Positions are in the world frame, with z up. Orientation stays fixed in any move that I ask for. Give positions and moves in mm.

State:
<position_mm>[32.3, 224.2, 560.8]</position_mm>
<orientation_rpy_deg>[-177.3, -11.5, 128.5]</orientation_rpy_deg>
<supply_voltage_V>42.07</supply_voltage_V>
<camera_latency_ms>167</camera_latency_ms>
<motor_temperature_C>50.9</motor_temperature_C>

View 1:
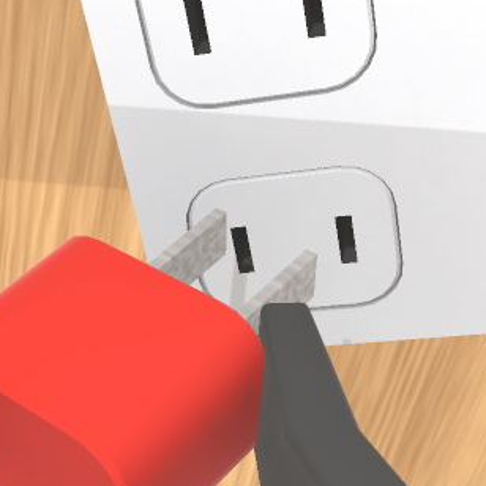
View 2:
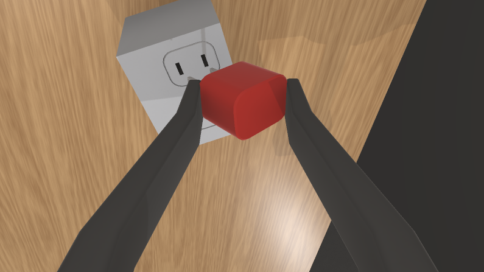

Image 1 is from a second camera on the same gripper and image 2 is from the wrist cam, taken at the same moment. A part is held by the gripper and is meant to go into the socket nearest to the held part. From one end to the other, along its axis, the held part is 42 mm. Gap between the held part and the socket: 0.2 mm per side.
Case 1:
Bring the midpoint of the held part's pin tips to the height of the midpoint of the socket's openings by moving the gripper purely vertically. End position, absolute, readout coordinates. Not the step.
[32.3, 224.2, 553.6]
